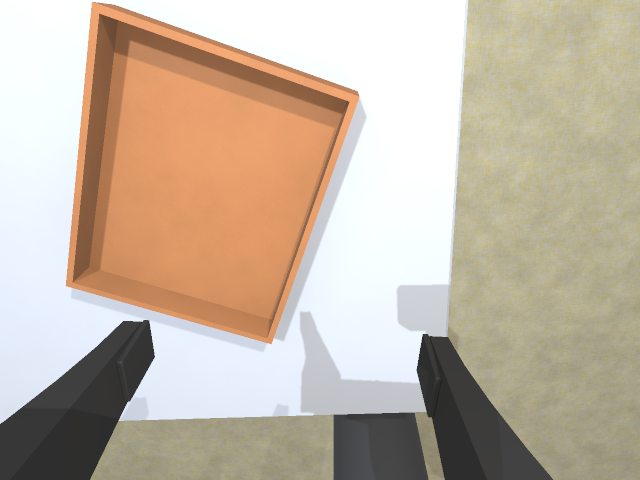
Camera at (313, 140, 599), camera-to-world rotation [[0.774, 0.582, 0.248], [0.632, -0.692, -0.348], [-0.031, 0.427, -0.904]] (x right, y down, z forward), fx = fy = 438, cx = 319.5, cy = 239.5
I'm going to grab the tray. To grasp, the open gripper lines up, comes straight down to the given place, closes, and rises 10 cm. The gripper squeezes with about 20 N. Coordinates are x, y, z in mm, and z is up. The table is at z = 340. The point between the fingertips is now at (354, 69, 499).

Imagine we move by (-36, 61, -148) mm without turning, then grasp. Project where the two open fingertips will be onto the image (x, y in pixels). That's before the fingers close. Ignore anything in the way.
(257, 53) and (404, 59)

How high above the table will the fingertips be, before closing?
11 mm

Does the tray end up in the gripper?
No
